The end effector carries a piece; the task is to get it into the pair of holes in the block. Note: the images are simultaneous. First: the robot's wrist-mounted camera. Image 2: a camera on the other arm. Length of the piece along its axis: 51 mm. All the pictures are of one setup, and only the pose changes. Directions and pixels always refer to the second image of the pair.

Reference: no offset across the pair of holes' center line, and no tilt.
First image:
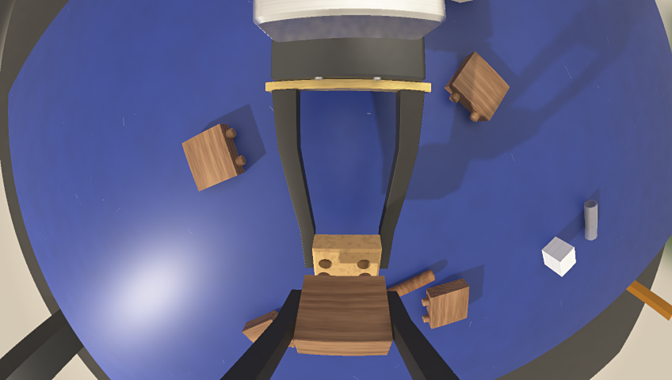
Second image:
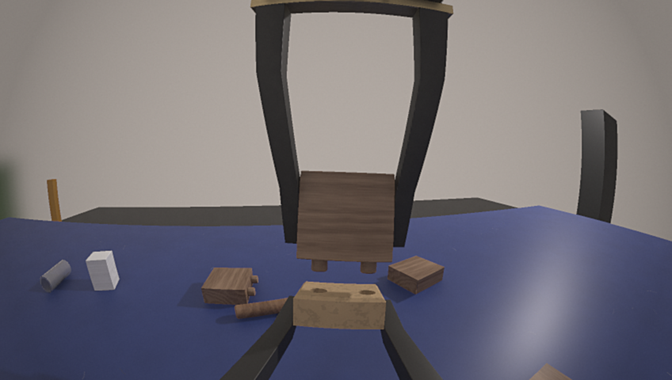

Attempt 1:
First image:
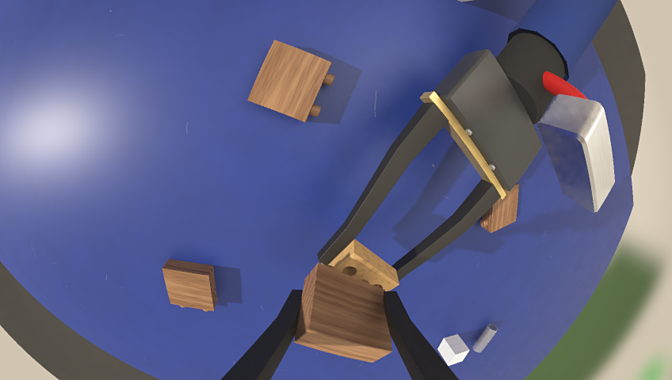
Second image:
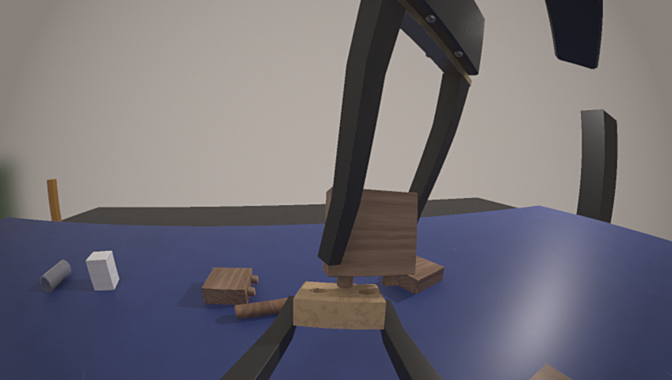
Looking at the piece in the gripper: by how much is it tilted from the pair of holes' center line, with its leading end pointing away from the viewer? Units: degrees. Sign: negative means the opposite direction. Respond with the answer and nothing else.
-1
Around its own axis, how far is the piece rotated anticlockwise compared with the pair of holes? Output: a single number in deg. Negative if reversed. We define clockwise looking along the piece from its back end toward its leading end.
13
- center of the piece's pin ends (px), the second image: (368, 285)
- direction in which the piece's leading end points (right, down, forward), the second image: [-0.04, 0.99, -0.16]

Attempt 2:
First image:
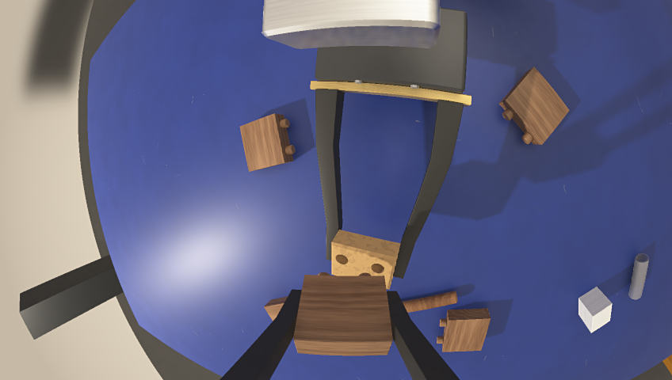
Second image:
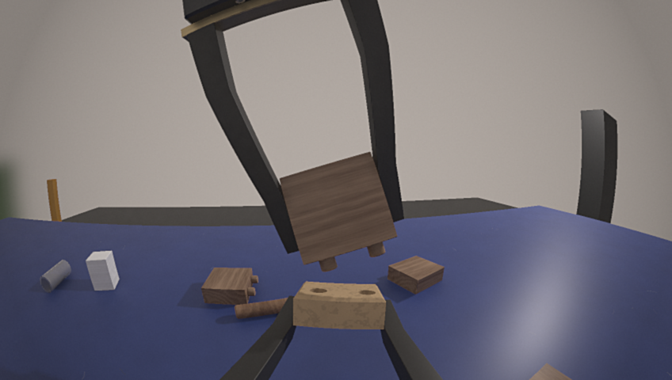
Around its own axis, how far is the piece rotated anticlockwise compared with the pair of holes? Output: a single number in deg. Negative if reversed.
1
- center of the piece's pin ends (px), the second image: (354, 262)
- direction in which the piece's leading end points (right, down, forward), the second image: [0.29, 0.95, -0.13]

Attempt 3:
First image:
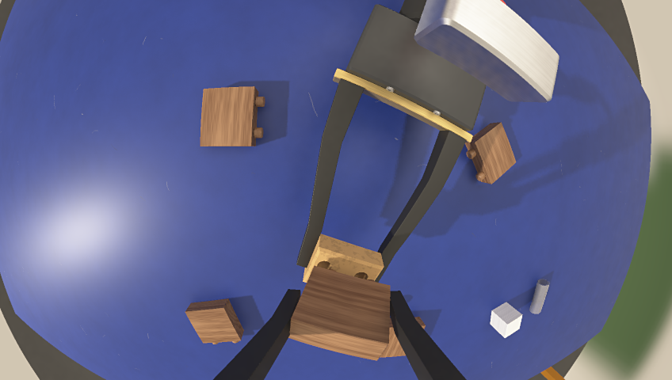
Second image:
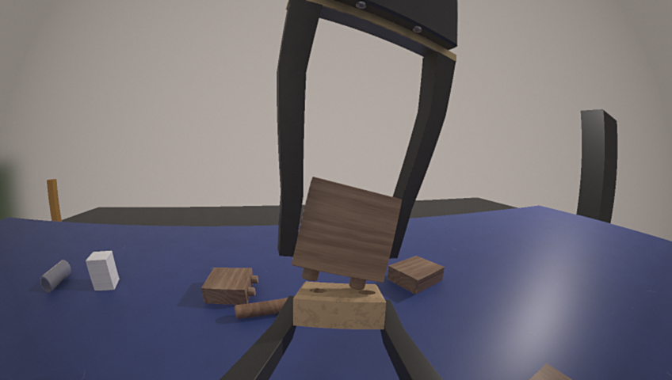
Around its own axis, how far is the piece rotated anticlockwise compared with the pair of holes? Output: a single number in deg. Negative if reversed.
10
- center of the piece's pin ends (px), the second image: (333, 283)
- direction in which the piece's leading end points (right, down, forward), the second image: [-0.23, 0.96, -0.13]

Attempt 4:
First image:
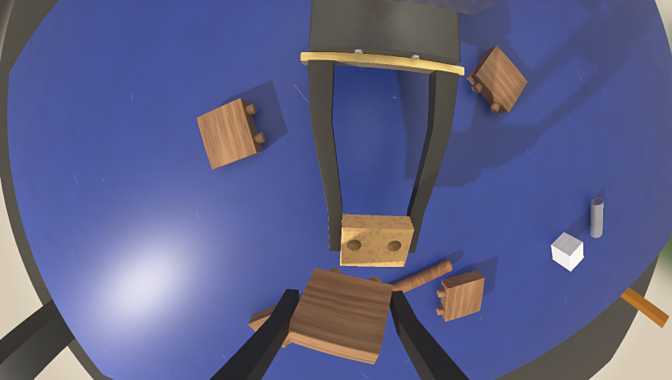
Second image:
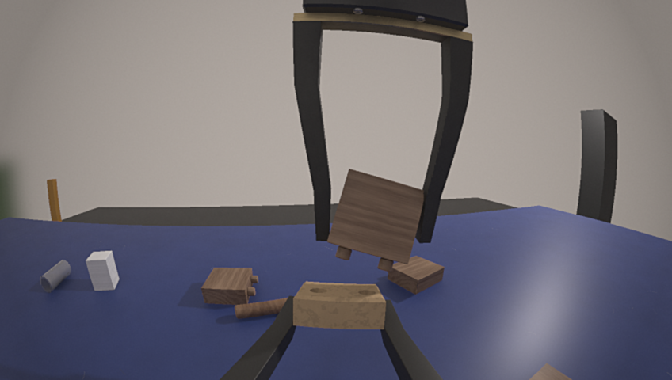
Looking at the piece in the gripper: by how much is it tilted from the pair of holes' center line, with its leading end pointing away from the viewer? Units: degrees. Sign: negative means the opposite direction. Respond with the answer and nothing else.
-6
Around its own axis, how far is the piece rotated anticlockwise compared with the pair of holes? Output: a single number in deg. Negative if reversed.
0
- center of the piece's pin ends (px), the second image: (363, 264)
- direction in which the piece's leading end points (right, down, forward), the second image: [-0.28, 0.94, -0.21]

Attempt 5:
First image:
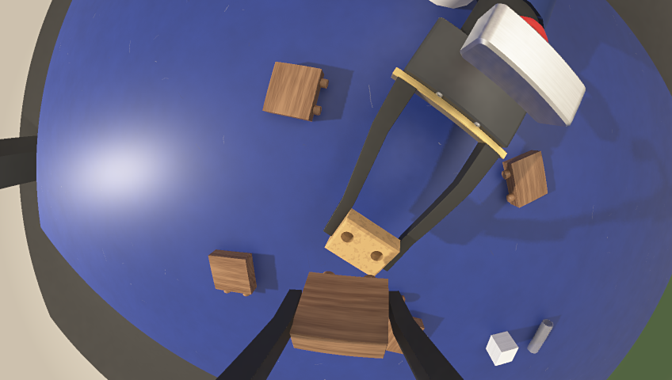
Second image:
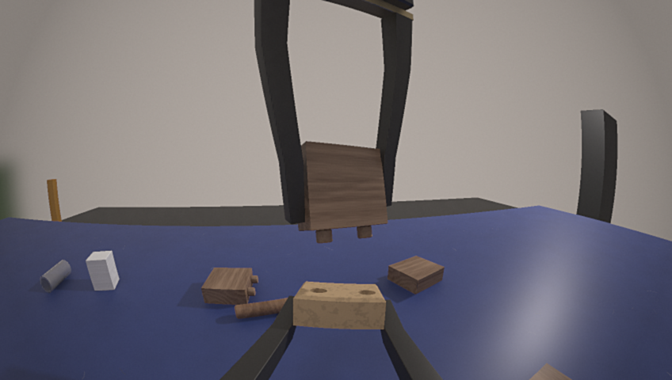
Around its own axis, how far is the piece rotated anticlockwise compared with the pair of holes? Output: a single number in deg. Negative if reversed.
31
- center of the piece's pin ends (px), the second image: (345, 240)
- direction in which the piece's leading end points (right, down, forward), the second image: [0.08, 0.99, -0.14]
